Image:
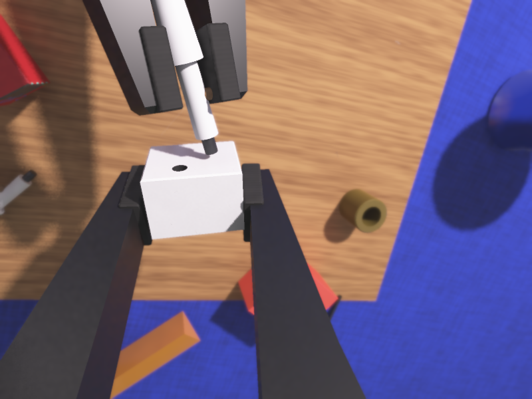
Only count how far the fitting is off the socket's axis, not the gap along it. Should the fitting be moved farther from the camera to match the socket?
No
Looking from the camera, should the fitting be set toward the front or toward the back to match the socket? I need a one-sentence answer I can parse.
It should be set toward the front.
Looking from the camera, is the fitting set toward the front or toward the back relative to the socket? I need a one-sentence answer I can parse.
It is set toward the back.
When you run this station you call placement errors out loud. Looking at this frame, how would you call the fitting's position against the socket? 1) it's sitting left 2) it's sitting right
2
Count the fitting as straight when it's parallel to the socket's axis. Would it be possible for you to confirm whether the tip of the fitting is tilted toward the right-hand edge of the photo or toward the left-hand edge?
It is tilted toward the right-hand edge.
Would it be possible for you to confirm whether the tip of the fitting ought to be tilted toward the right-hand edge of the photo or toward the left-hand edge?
It ought to be tilted toward the left-hand edge.
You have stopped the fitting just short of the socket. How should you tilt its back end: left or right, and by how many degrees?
Right, 11°
